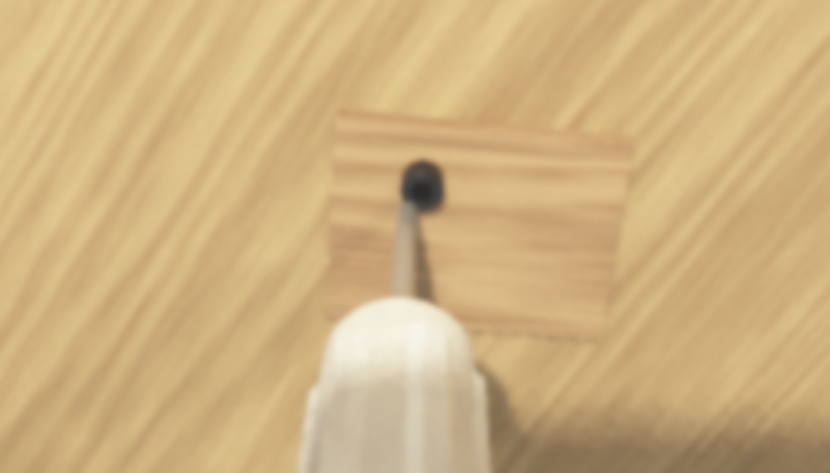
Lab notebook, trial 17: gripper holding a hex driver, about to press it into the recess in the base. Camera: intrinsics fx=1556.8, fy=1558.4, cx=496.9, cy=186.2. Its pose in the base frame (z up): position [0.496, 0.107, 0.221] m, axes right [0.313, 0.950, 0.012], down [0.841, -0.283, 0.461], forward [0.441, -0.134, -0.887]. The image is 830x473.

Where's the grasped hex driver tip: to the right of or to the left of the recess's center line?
left
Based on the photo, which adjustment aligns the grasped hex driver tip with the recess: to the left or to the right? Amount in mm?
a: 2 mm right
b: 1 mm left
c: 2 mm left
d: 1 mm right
a
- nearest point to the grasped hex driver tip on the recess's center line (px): (421,193)
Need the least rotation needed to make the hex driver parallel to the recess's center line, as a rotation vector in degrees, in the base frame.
[3, 5, 0]
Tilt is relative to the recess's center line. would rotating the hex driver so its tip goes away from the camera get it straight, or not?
no
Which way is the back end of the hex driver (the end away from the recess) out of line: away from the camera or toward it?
Toward it
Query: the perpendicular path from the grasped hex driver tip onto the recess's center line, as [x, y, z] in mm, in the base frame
[-1.8, 3.2, 0.0]
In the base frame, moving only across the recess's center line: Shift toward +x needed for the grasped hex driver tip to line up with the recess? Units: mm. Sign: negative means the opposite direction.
-2
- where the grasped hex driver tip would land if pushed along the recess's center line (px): (406,208)
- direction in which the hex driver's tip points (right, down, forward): [-0.04, -0.36, 0.93]
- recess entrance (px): (422,193)
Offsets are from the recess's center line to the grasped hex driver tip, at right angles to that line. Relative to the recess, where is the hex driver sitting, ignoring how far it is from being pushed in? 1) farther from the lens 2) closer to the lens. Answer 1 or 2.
1
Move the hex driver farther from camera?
No
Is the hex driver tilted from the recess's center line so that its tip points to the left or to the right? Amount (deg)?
1° left
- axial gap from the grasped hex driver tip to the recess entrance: 0 mm
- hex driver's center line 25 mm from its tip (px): (403,276)
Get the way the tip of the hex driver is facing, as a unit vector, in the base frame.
[0.09, -0.06, -0.99]
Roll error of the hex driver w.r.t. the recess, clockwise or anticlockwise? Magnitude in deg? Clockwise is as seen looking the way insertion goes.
Unclear from this view: probably between 3° clockwise and 37° anticlockwise. I'd look again from closer, or from another side.
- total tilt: 6°
